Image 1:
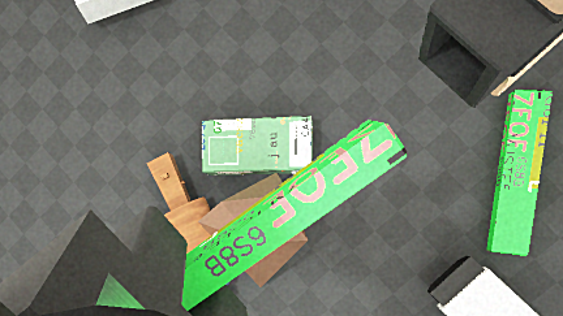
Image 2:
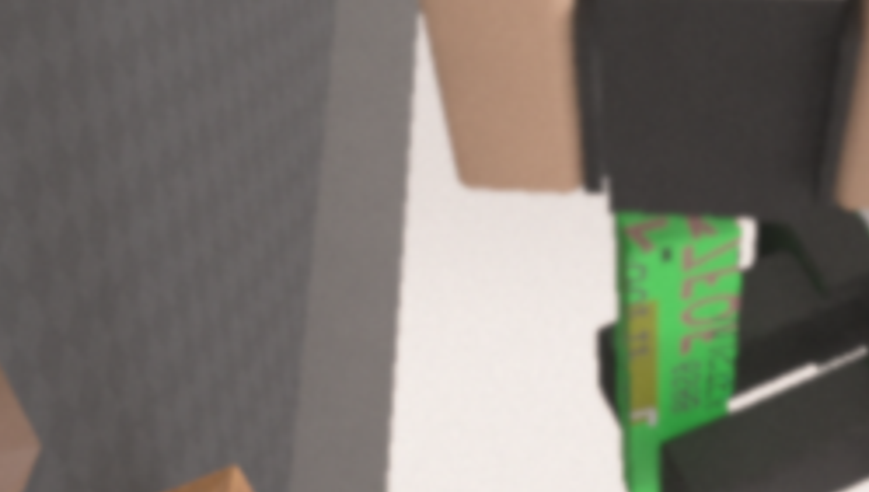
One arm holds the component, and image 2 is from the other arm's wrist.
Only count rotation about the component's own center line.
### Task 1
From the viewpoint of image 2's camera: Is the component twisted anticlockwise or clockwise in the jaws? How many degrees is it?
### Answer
9° clockwise

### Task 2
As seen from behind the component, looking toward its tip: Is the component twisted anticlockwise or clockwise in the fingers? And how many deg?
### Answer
9° anticlockwise
